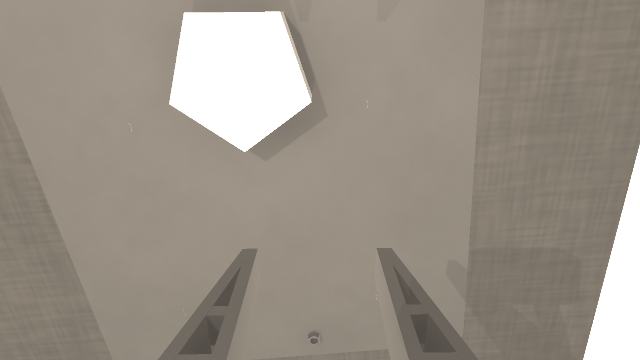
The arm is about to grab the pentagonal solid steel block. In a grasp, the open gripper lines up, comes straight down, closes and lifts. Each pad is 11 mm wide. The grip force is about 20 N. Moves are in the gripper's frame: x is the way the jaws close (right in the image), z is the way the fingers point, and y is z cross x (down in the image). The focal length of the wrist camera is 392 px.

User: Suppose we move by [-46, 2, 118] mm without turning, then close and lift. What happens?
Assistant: The fingers miss it, and close on air.

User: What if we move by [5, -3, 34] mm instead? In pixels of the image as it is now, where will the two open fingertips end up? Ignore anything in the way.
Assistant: [282, 207] and [376, 207]

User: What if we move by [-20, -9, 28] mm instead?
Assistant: [214, 200] and [313, 200]

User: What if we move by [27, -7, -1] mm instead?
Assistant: [344, 245] and [464, 245]

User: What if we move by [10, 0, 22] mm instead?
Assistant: [293, 228] and [393, 227]

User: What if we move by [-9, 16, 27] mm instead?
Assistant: [246, 256] and [339, 256]

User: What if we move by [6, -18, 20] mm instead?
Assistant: [281, 184] and [388, 184]

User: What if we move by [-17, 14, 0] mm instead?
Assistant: [209, 300] and [321, 299]
